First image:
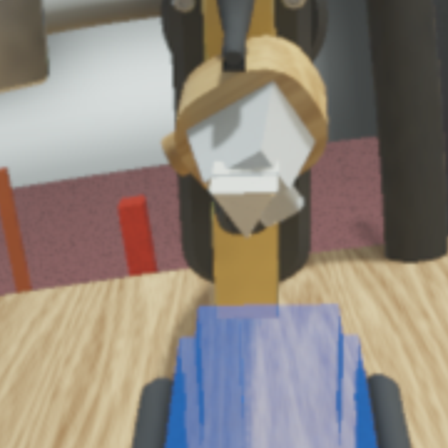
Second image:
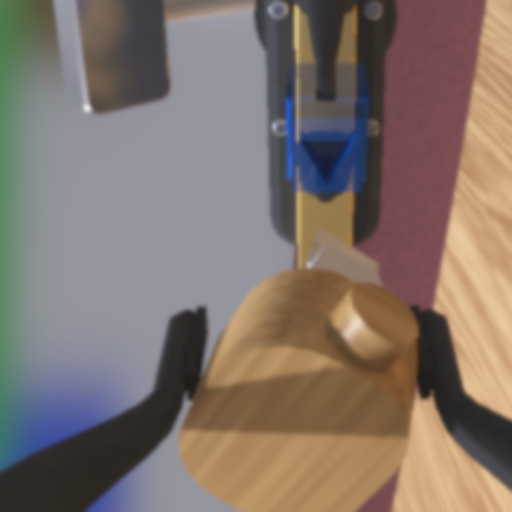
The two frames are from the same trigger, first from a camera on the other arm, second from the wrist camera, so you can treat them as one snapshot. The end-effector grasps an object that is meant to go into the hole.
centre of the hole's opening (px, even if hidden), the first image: (269, 358)
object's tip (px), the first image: (244, 208)
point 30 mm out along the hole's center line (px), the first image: (267, 252)
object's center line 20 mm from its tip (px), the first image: (249, 152)
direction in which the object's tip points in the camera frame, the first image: [-0.04, 0.66, -0.75]
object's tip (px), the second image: (338, 259)
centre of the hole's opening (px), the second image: (327, 155)
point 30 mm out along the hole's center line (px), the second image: (327, 219)
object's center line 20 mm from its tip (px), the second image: (319, 333)
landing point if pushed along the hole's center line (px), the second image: (335, 139)
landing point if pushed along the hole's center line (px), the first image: (239, 370)

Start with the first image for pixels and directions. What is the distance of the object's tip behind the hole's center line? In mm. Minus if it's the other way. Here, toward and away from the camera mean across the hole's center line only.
1.8

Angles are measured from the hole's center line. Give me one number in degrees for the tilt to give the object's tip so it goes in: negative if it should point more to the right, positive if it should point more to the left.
-2°

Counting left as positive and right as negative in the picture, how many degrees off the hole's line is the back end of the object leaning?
-2°

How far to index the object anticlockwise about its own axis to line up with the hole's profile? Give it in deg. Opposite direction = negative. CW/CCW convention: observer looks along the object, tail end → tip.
31

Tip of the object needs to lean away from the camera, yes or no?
No

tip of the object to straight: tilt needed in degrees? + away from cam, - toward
-8°
